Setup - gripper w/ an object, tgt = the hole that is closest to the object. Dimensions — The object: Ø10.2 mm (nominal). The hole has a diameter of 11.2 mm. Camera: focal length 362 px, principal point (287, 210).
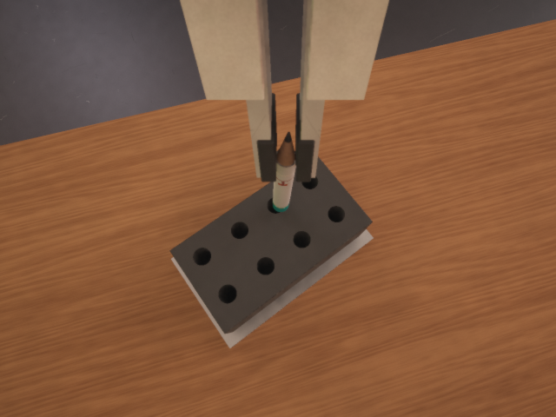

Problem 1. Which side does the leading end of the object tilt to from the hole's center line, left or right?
left

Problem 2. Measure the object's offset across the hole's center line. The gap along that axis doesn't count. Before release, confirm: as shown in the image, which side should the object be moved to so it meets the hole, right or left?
Left

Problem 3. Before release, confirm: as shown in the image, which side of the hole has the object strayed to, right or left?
Right

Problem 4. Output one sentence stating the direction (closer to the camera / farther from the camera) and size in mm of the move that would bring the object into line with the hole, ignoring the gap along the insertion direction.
Move it 1 mm farther from the camera.

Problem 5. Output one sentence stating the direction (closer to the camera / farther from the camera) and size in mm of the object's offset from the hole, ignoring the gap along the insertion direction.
The object is 1 mm closer to the camera.

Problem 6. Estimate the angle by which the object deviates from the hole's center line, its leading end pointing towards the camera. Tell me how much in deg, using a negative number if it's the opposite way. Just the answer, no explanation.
-0.1

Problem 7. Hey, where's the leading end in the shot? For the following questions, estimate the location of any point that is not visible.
(280, 204)

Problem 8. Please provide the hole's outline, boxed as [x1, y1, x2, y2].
[267, 197, 284, 213]

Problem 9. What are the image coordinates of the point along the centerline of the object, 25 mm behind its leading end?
(282, 191)

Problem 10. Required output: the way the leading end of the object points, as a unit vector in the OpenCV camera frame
[-0.05, 0.29, 0.96]

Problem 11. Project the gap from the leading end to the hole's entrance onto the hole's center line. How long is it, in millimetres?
4 mm

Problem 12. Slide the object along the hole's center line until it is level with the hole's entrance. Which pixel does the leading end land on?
(280, 207)

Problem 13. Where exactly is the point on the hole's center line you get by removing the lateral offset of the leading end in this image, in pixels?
(275, 203)
